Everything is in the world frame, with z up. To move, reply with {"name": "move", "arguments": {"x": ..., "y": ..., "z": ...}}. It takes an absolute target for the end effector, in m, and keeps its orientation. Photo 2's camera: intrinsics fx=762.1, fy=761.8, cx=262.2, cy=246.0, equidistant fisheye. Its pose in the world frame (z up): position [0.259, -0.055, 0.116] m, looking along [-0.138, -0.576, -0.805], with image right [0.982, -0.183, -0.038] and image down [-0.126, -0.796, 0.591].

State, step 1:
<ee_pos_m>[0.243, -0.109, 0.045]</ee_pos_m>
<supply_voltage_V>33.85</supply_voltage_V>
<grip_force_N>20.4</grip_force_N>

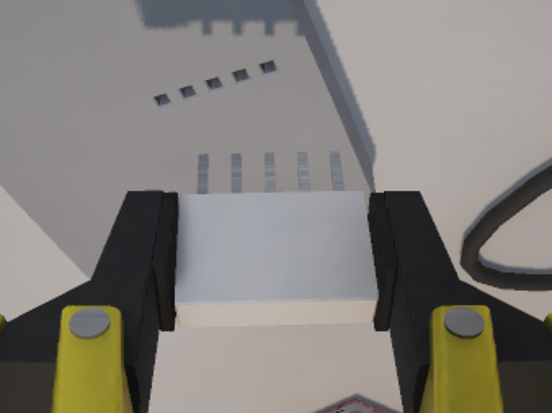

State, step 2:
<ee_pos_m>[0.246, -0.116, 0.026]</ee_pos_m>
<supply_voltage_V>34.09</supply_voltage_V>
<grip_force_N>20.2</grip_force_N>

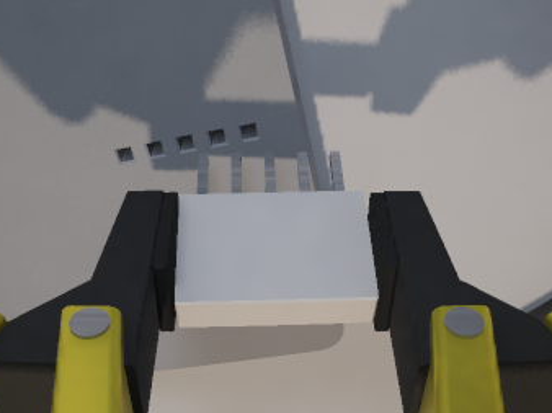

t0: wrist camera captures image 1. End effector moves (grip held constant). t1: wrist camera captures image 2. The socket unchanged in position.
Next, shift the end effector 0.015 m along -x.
{"name": "move", "arguments": {"x": 0.231, "y": -0.116, "z": 0.026}}
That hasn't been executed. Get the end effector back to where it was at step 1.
{"name": "move", "arguments": {"x": 0.243, "y": -0.109, "z": 0.045}}
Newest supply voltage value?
34.09 V
